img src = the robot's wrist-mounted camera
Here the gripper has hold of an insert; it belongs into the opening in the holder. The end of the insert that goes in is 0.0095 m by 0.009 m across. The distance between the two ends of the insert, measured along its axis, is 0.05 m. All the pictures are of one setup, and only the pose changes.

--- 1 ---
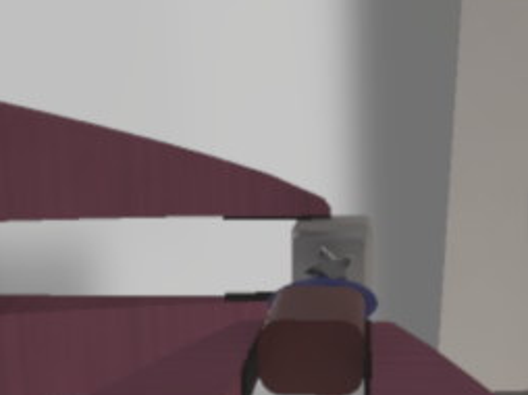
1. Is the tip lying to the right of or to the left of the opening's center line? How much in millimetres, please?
0.0 mm

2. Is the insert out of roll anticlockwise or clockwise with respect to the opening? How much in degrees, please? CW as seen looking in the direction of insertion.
0 degrees

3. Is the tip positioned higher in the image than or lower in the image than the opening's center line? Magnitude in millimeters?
0.0 mm

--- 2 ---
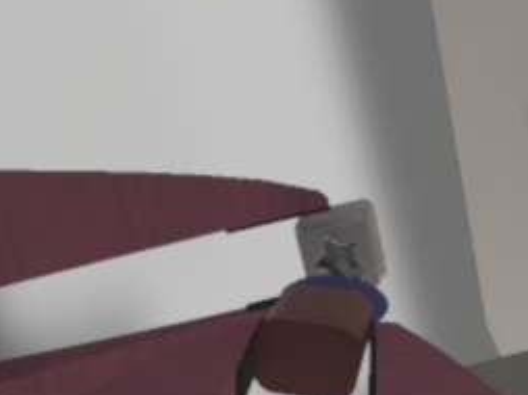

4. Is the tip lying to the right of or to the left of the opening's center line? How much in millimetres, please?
right, 2.0 mm

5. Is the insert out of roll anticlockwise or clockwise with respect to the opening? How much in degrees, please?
clockwise, 19 degrees

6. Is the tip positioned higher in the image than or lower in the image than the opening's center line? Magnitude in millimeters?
lower, 1.8 mm

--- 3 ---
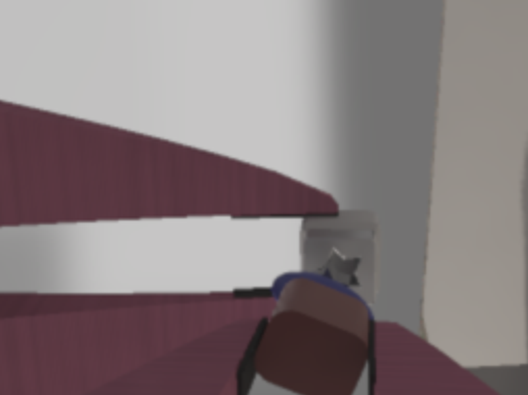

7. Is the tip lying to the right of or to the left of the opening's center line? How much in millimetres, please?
left, 2.6 mm

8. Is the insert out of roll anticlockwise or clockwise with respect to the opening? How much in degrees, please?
clockwise, 22 degrees

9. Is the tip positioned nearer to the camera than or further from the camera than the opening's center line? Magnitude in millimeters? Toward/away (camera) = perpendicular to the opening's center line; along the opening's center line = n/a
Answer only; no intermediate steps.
nearer, 1.0 mm

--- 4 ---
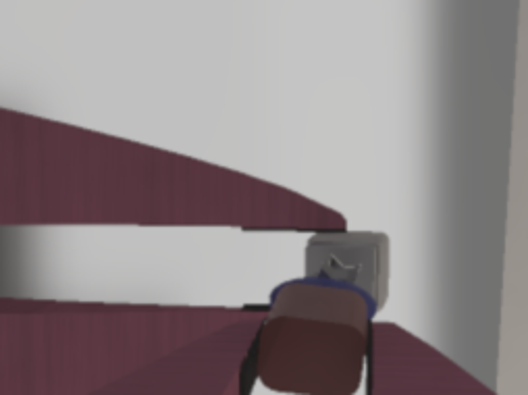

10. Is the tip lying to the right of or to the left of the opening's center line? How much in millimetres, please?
left, 1.2 mm

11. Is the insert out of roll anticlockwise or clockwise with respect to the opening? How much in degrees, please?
clockwise, 7 degrees

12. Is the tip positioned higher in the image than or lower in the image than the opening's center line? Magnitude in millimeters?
higher, 1.8 mm

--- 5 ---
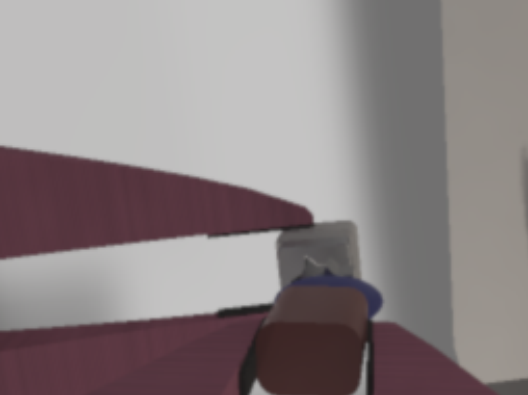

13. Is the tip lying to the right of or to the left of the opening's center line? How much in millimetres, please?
right, 5.2 mm

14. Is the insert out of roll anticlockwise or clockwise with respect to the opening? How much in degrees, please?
clockwise, 6 degrees

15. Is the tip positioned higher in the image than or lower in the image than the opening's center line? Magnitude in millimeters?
higher, 2.9 mm
